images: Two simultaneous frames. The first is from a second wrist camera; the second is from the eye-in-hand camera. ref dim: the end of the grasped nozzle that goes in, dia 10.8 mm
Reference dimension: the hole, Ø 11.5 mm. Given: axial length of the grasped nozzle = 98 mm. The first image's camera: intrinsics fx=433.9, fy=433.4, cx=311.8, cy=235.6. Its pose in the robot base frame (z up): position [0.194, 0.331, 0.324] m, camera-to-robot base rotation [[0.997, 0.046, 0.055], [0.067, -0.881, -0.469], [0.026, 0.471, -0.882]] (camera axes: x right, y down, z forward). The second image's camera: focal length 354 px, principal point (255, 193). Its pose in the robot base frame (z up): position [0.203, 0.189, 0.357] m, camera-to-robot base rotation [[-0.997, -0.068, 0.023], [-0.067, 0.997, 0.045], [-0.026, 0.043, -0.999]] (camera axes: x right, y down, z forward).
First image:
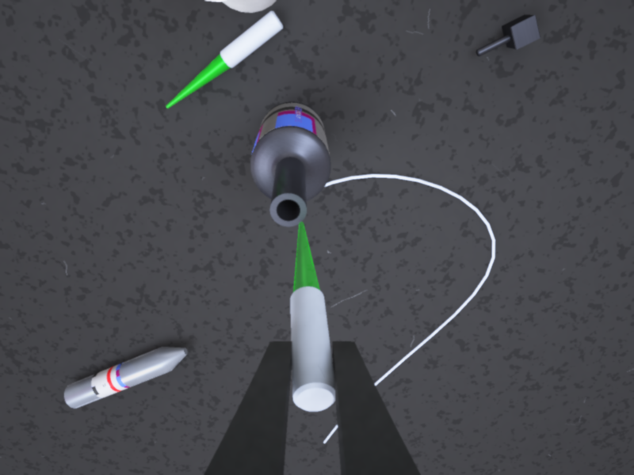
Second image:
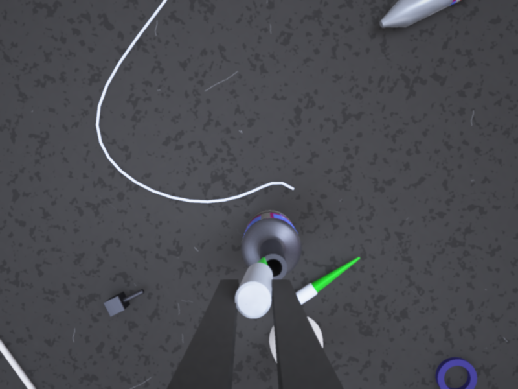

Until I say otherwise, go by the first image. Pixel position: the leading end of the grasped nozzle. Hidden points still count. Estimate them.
(301, 223)
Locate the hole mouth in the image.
(288, 210)
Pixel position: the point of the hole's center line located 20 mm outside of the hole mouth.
(287, 229)
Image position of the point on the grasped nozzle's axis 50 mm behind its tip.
(306, 291)
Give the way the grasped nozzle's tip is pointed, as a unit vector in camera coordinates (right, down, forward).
[-0.06, -0.54, 0.84]
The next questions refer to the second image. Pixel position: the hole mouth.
(273, 267)
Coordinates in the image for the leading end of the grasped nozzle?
(263, 259)
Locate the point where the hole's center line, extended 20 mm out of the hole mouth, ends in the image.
(274, 276)
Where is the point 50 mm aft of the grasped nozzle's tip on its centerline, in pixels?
(259, 274)
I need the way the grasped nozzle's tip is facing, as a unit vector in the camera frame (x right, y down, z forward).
[0.06, 0.04, 1.00]
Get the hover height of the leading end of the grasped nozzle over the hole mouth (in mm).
2.2 mm
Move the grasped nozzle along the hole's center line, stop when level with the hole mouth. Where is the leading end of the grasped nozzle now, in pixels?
(263, 258)
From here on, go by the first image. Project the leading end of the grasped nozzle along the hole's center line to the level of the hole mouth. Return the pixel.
(301, 221)
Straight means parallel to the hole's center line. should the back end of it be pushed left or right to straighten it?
left
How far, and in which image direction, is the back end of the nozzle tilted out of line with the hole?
2° to the right
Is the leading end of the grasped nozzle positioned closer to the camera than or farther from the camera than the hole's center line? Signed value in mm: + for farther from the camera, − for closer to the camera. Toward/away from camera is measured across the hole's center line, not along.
5.8
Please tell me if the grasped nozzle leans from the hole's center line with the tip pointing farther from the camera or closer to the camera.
Closer
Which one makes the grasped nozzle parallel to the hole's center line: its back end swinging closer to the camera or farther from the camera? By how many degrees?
Closer, 5°
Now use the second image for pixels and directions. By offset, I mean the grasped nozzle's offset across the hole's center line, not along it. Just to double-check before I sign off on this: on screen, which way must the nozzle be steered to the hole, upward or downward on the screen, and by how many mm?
Downward, 6.0 mm
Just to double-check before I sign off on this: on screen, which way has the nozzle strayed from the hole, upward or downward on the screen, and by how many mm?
Upward, 6.0 mm
